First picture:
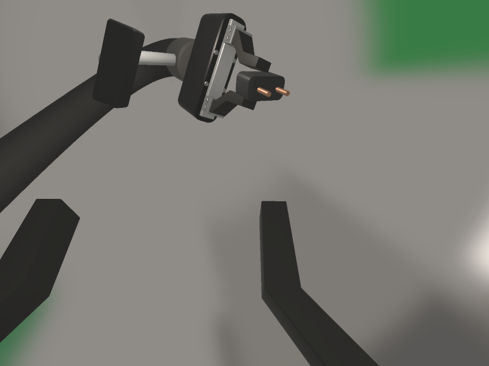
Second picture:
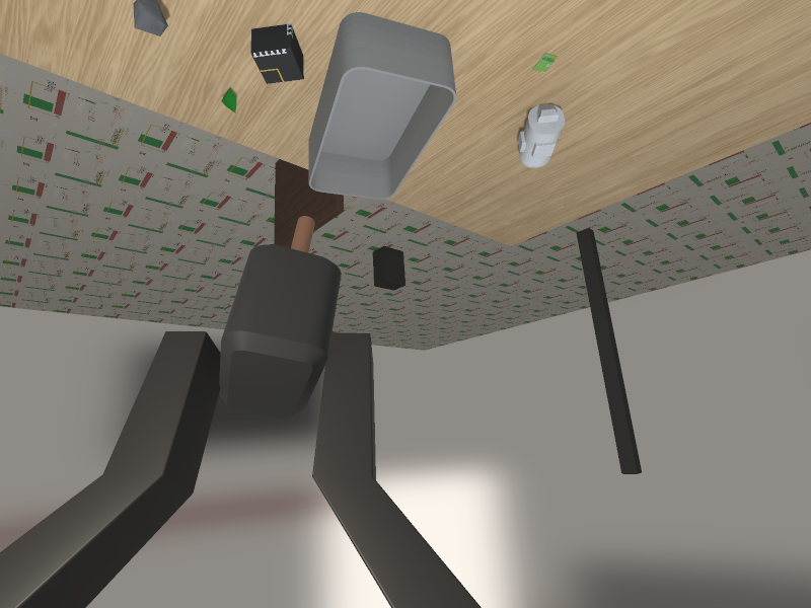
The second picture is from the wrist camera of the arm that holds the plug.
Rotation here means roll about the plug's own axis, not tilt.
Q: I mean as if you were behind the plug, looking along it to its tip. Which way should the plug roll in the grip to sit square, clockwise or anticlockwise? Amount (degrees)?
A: Anticlockwise, 19°
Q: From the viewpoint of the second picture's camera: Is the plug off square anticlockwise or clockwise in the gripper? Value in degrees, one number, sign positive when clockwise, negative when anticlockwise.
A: 19
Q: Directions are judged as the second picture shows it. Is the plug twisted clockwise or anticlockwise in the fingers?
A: Clockwise
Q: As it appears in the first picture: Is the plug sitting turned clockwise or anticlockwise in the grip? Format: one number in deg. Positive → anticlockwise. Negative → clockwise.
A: 19
